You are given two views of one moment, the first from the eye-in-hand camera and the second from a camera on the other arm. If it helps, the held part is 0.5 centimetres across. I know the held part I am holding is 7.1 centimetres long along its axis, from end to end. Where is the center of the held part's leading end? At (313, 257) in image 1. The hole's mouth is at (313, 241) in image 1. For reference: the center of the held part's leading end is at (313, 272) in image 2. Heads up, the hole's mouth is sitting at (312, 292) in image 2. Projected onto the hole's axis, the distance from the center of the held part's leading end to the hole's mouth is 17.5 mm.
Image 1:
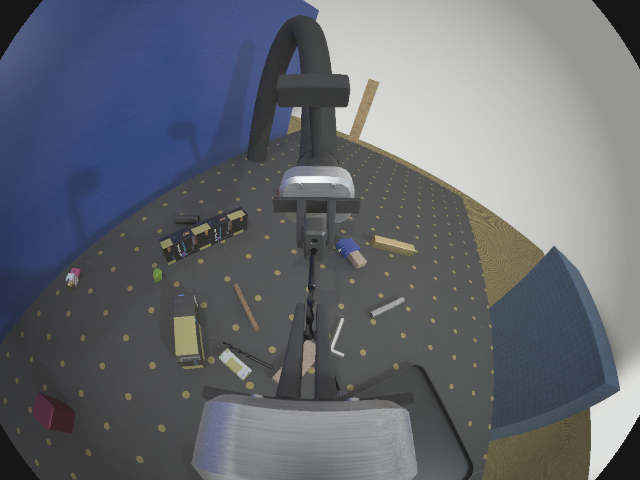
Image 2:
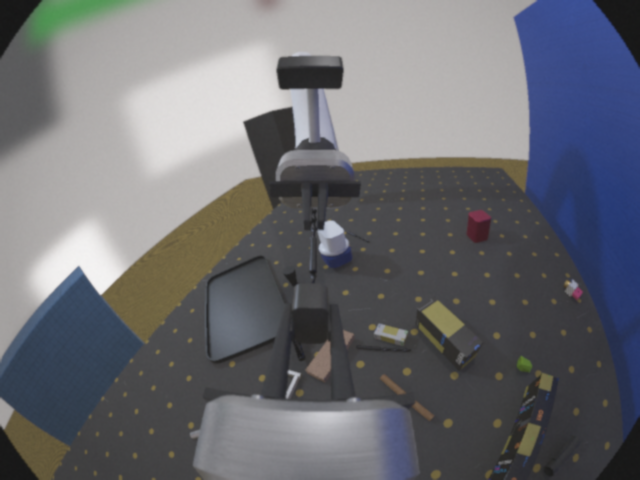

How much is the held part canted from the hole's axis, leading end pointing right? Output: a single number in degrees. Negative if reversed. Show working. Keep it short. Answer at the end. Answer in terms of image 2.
Leading end at (313, 272)
50 mm back along its center line: (314, 224)
If it were straight, that would be at (314, 231)
The difference has a component of 0.8 px left
At about 1.23 px/mm, that's 0.8 / 1.23 = 0.7 mm
Its back end leans asin(0.7 / 50) = 1° that way, so its leading end points right
Final answer: 1
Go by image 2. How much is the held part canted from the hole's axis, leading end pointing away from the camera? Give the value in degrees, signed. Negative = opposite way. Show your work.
Leading end at (313, 272)
50 mm back along its center line: (314, 224)
If it were straight, that would be at (314, 231)
The difference has a component of 8.2 px toward the camera
At about 1.07 px/mm, that's 8.2 / 1.07 = 7.7 mm
Its back end leans asin(7.7 / 50) = 9° that way, so its leading end points away from the camera
Final answer: 9
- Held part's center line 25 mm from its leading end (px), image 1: (312, 280)
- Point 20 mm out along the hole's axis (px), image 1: (313, 259)
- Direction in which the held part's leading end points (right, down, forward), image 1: [0.01, -0.56, 0.83]
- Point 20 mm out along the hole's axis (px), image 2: (313, 270)
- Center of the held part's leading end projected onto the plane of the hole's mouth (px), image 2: (312, 292)
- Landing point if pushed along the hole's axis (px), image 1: (313, 241)
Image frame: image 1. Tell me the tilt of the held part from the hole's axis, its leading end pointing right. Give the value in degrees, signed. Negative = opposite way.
0
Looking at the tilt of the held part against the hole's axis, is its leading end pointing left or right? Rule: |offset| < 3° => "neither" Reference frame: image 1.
neither
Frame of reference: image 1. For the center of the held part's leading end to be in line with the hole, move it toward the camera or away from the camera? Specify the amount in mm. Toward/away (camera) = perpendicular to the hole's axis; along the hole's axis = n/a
0.0 mm
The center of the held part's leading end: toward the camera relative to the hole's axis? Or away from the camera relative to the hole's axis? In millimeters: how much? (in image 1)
0.0 mm
